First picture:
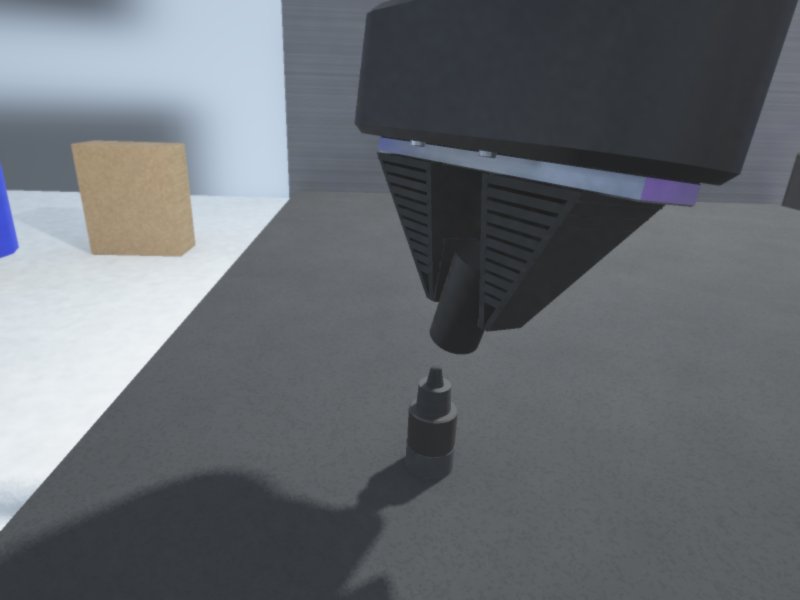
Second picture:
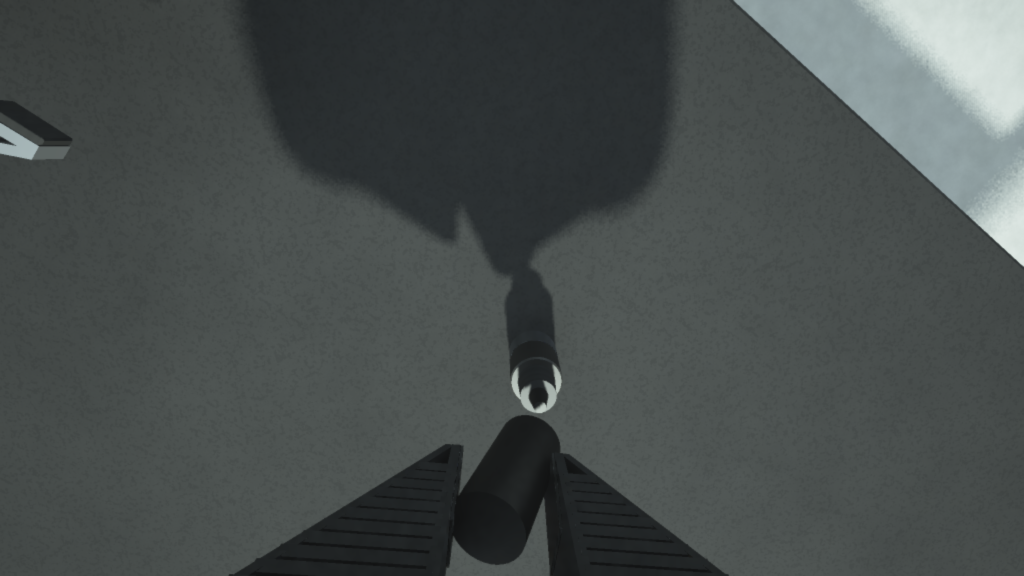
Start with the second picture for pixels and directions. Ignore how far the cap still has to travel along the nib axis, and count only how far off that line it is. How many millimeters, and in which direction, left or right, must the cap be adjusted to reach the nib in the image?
4.3 mm, right
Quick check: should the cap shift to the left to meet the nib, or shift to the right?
It should shift to the right.
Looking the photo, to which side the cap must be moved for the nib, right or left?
Right
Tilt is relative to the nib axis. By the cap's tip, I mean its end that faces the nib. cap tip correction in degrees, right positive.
-18
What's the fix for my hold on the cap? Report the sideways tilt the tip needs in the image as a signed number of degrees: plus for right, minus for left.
-18°
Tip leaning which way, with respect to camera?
Away from the camera.
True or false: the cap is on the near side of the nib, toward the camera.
False
